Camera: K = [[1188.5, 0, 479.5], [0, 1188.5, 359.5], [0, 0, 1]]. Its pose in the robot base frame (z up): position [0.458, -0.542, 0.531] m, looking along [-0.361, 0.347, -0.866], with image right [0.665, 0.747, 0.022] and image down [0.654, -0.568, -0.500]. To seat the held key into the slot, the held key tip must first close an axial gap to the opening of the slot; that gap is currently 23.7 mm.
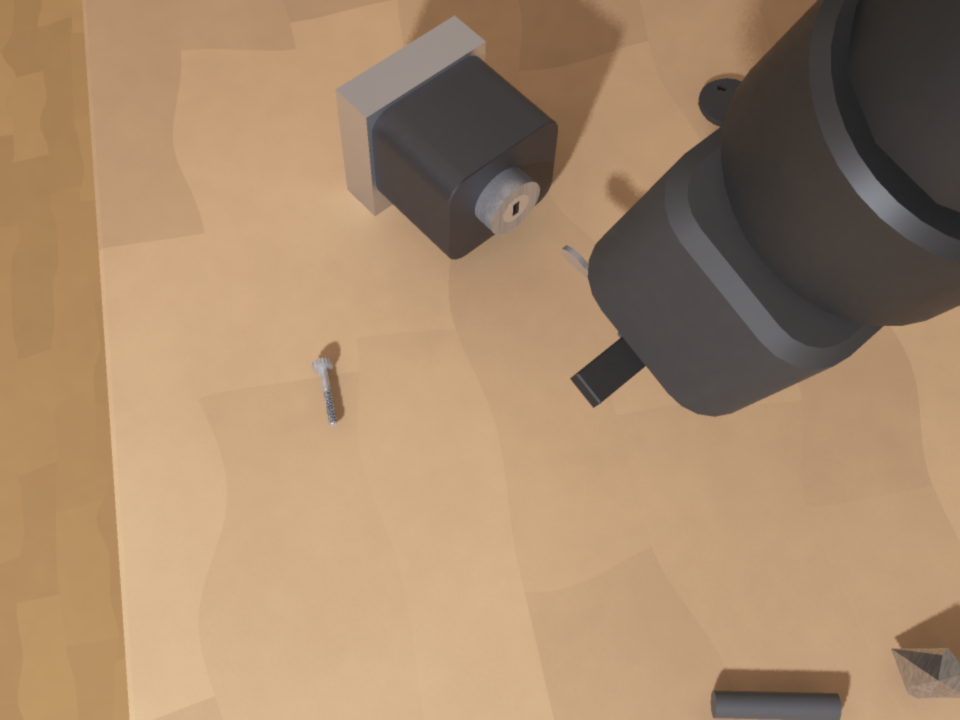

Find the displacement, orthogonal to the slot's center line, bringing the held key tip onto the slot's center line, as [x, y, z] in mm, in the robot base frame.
[0.0, -0.8, -0.3]
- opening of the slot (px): [515, 208]
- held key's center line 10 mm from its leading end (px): [583, 266]

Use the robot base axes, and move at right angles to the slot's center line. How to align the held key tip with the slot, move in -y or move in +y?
-y
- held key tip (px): [563, 248]

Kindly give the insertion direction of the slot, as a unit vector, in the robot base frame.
[-1.00, 0.00, 0.00]

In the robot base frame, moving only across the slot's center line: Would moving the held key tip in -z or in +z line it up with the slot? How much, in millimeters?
-z, 0.3 mm
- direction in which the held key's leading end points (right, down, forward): [-0.66, -0.65, 0.38]
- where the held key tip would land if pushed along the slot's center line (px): [517, 206]
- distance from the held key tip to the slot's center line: 0.9 mm
